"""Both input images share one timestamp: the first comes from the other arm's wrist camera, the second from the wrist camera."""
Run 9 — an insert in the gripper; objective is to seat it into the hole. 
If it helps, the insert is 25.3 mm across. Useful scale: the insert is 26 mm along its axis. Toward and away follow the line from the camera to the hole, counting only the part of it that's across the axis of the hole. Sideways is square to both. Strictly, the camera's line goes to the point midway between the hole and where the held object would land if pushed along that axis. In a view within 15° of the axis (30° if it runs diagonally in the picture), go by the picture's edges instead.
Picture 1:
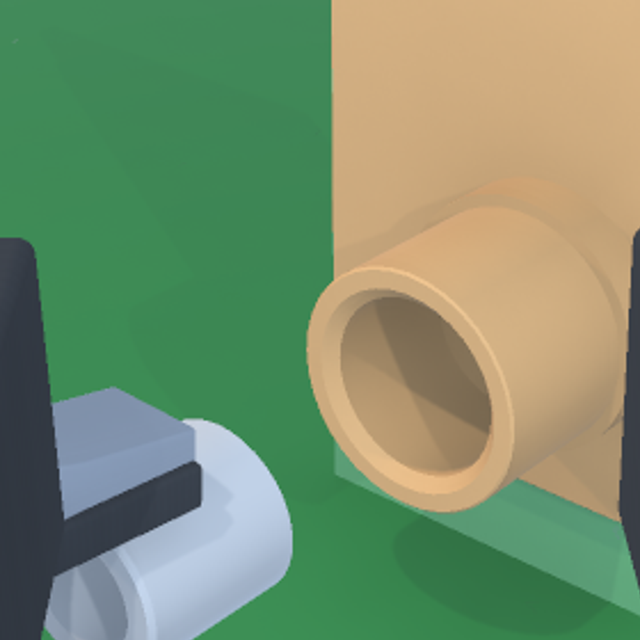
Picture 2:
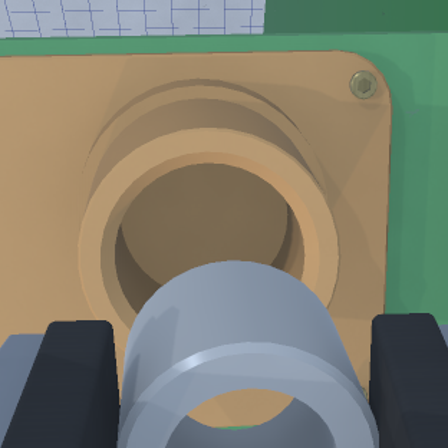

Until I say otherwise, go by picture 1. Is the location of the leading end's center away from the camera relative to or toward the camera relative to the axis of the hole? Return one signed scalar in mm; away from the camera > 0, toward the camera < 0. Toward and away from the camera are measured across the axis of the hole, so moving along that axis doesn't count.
1.3

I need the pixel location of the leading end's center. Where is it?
(222, 505)

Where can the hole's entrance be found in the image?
(405, 393)

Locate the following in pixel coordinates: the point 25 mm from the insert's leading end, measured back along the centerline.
(83, 590)

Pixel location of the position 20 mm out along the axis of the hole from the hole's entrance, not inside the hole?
(314, 448)

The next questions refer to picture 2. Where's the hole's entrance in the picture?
(211, 262)

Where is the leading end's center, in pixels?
(234, 365)

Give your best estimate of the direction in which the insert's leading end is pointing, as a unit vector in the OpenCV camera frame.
[-0.12, -0.44, 0.89]

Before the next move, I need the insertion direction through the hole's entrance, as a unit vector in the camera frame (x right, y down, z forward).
[-0.12, -0.44, 0.89]

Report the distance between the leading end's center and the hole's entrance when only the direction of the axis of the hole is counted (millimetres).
37.6 mm

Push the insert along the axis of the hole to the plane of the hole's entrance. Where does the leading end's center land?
(218, 268)

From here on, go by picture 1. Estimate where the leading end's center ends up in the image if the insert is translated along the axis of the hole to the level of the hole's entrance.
(400, 397)
